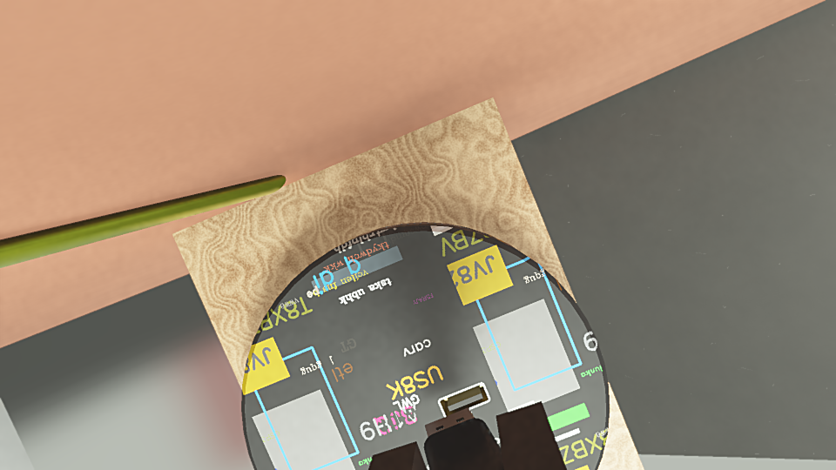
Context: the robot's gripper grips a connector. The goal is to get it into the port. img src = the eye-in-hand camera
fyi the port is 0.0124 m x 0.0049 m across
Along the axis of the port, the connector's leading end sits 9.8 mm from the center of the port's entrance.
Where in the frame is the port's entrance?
x=464, y=400
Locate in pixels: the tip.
x=449, y=424
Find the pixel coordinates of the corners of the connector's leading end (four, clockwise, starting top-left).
x=424, y=424, x=468, y=406, x=474, y=423, x=430, y=441
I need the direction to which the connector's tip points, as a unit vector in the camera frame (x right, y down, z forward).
[-0.10, -0.02, 1.00]
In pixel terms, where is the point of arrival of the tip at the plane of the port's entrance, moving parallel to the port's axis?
x=448, y=409
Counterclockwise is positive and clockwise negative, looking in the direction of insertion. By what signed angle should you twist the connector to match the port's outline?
+3°
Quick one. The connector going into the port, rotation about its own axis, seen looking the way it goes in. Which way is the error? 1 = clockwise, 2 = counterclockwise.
1
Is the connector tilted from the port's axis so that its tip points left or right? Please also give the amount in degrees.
7 deg left
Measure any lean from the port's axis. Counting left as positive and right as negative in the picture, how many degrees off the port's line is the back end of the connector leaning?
-7°
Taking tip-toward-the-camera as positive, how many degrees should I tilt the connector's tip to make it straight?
2 degrees
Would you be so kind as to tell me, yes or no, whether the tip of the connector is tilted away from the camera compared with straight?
Yes
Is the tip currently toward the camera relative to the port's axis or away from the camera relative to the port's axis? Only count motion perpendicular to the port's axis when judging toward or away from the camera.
Away
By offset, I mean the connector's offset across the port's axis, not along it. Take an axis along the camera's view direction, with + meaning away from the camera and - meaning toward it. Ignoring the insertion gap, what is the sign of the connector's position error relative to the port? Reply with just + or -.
+
